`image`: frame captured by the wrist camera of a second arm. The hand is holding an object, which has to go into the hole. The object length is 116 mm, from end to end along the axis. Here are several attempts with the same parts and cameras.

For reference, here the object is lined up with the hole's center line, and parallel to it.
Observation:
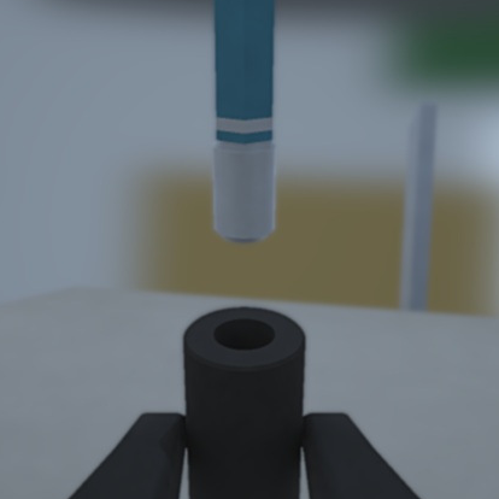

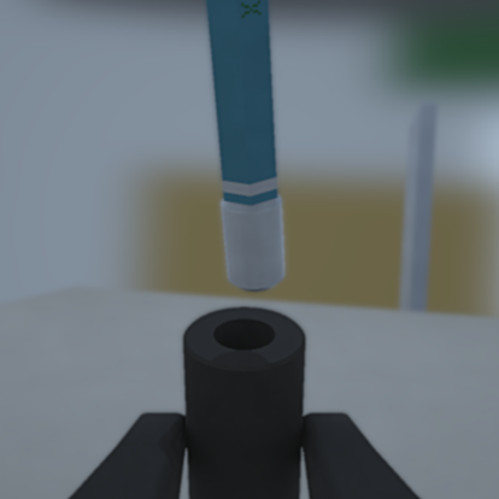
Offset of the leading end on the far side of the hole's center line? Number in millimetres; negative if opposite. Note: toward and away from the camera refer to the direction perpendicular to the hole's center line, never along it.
1.5
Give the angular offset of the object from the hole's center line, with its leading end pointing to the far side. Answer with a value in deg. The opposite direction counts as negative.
5
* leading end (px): [256, 281]
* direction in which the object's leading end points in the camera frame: [0.07, 0.90, 0.43]
